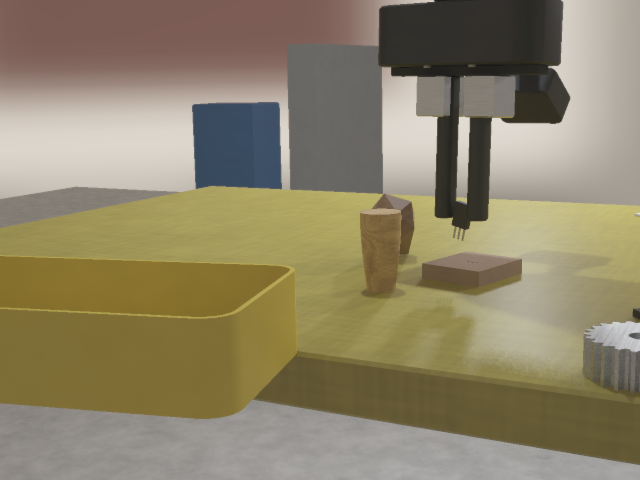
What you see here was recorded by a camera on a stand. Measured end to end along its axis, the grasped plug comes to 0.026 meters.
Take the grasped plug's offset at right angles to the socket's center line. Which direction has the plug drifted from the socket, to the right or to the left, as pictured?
It has drifted to the left.
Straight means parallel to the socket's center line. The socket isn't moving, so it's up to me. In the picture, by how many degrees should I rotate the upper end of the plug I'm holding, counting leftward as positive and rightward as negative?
9°
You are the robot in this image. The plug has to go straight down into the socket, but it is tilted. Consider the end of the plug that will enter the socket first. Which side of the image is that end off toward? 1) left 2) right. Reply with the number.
1
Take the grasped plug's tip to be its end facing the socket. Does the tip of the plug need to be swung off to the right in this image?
Yes.
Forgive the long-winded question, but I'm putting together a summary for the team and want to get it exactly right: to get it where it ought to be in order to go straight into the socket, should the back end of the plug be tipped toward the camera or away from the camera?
Away
